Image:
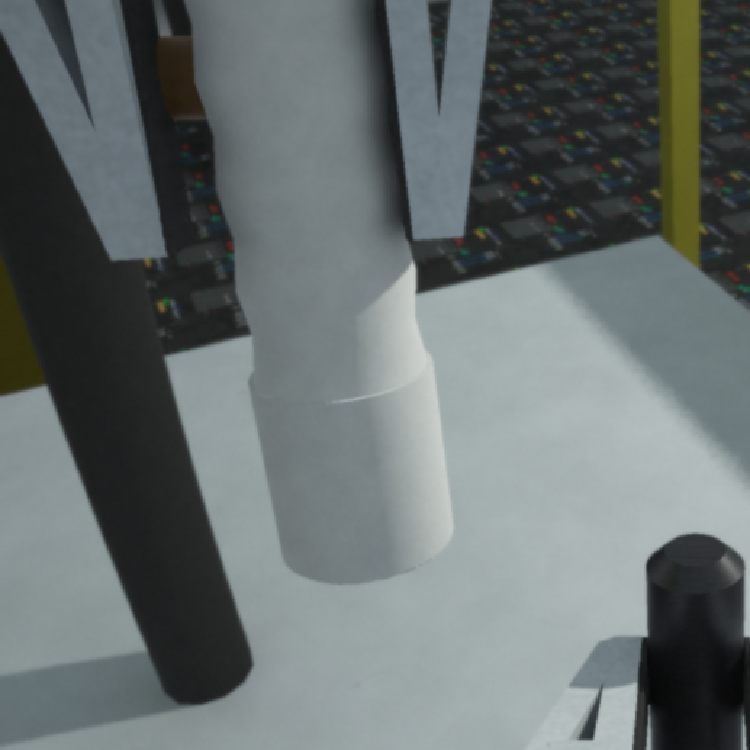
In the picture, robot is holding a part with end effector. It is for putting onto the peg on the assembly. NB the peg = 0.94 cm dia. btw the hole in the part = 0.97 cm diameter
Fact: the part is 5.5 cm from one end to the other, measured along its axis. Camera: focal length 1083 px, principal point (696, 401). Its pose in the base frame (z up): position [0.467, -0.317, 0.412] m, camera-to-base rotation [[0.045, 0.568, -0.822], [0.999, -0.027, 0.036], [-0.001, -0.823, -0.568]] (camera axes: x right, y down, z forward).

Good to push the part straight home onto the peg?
Not yet. Move the part 30 mm to the right and 7 mm nearer to the camera. Then slide it straight on.
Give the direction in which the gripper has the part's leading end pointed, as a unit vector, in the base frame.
[0.20, 0.01, -0.98]
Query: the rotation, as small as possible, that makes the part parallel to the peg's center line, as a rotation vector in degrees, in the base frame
[-1, 0, 0]
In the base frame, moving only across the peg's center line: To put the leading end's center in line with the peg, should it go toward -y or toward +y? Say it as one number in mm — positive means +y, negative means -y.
+31
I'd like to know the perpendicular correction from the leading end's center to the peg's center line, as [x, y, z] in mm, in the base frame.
[2.8, 30.7, 0.4]
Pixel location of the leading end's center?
(369, 540)
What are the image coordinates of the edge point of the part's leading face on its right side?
(453, 531)
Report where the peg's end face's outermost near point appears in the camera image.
(700, 565)
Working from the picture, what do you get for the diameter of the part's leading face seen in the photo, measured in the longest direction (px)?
172 px
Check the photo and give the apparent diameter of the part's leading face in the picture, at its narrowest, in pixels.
80 px
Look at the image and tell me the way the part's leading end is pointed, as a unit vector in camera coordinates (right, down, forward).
[0.02, 0.92, 0.40]
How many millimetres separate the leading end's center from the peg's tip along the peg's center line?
0 mm
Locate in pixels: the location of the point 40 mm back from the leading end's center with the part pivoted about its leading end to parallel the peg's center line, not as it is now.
(305, 106)
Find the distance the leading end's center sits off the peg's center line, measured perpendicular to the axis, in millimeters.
31 mm
